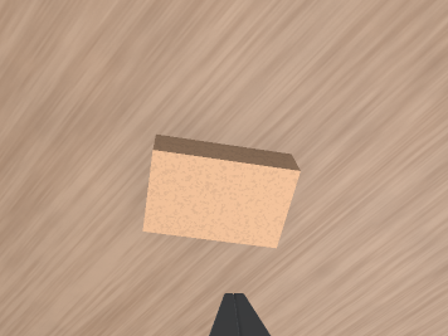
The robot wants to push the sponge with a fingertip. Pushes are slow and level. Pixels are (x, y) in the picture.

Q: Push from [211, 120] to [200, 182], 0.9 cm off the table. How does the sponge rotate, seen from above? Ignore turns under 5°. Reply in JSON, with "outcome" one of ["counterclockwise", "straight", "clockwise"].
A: {"outcome": "counterclockwise"}

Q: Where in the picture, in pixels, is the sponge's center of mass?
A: [217, 192]

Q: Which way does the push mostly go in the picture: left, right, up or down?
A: down
